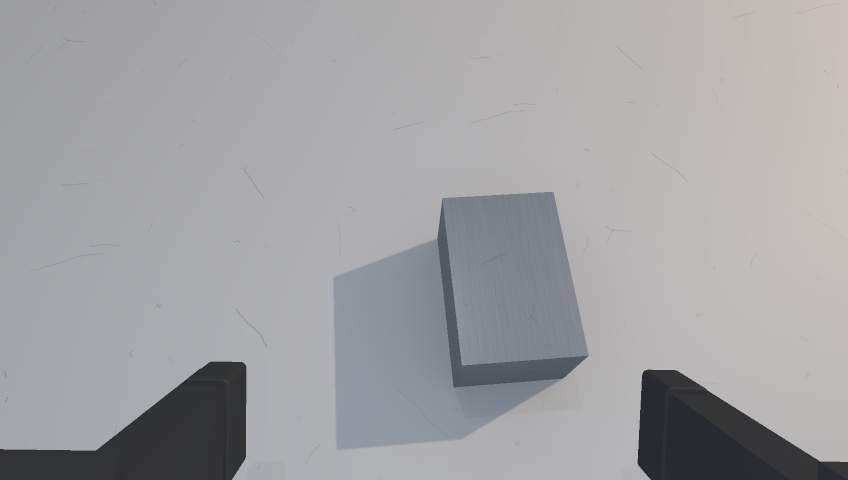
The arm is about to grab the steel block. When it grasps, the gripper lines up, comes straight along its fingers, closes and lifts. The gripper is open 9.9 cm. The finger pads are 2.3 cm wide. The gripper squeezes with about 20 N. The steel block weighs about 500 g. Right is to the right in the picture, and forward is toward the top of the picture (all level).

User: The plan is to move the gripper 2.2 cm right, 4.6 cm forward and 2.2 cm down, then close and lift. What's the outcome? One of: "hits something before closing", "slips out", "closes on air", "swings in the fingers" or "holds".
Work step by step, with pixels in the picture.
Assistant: Open fingertips: (352, 277) and (657, 284)
Their height above the table: 2.4 cm
Way in: clear.
The fingers overlap it by 1.4 cm from their tips.
Width at the pads: 3.9 cm
Once gripped, the pads press on it head-on.
Weight: about 500 g
Center of mass: (503, 289)
The pads can hold that.
Answer: holds
